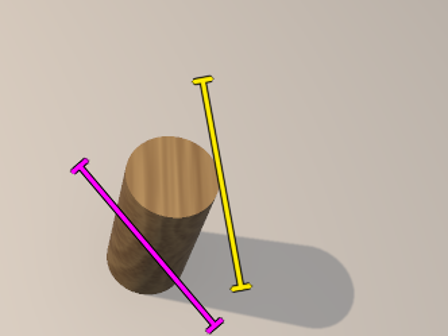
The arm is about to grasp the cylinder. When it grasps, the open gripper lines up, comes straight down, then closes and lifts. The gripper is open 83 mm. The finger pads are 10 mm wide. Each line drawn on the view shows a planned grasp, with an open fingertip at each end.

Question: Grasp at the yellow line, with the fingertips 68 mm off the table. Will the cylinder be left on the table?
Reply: Yes.
